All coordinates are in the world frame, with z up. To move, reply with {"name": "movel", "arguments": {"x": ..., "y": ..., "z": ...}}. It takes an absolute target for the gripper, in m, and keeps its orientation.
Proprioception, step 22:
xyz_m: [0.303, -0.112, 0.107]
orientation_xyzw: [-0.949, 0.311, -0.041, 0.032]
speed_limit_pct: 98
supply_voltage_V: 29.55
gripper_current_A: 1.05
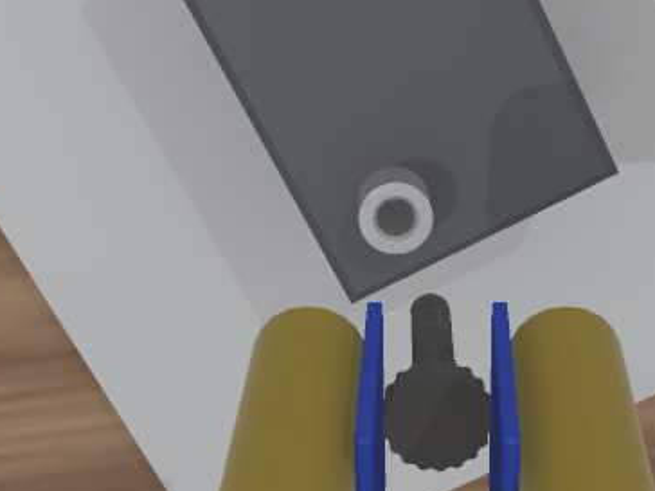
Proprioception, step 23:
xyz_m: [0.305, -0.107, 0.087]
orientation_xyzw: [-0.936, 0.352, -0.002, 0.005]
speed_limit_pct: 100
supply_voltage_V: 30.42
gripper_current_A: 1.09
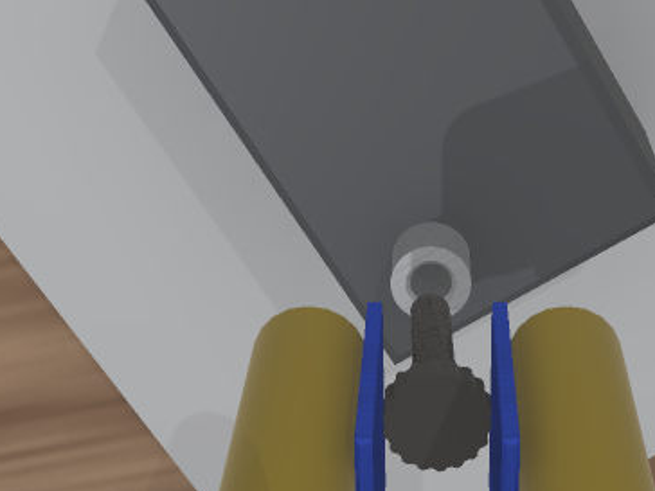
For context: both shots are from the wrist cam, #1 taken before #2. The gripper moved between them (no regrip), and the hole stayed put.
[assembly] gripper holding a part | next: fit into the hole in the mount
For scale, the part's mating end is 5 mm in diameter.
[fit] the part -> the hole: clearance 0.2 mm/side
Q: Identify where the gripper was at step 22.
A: [0.303, -0.112, 0.107]
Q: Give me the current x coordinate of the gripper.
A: 0.305
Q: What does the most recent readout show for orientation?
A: [-0.936, 0.352, -0.002, 0.005]
